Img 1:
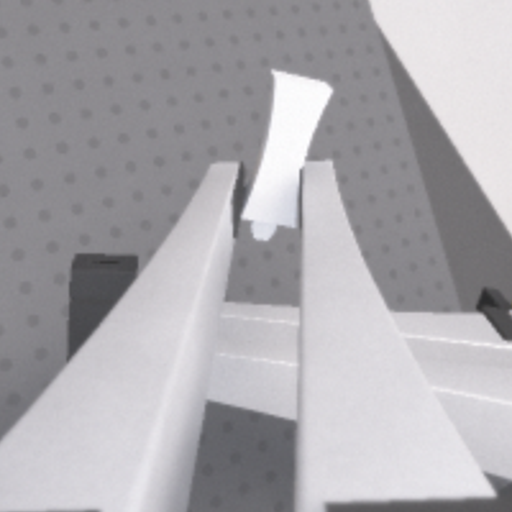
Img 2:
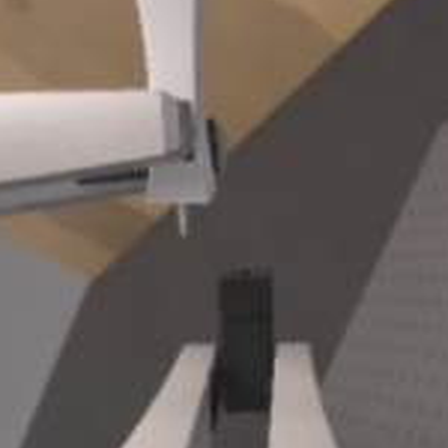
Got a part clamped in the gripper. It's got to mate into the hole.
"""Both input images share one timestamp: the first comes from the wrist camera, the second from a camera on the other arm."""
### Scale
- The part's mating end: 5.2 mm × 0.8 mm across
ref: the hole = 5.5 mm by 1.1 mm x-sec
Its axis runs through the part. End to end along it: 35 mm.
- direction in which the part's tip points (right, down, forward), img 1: [-0.26, 0.94, 0.23]
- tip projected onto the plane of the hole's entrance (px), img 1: [256, 279]
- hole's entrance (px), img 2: [245, 272]
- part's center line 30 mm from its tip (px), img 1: [295, 102]
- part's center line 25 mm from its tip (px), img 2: [174, 42]
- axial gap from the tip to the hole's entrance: 9.2 mm
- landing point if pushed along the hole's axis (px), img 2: [187, 299]
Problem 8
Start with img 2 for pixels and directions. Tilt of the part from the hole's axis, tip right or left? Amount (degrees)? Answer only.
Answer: right, 0.6 deg
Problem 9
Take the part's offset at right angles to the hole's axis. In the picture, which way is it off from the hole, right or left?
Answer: left
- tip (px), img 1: [260, 239]
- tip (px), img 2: [185, 233]
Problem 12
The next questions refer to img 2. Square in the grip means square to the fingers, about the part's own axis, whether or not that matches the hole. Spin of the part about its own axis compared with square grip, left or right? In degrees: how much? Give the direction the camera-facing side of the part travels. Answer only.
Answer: right, 10.2 deg
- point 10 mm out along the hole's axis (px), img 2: [244, 214]
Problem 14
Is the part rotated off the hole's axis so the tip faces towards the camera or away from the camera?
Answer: away
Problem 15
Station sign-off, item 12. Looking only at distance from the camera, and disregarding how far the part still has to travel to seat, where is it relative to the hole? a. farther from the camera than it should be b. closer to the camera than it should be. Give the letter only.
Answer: b
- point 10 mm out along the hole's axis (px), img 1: [107, 217]
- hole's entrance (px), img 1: [105, 262]
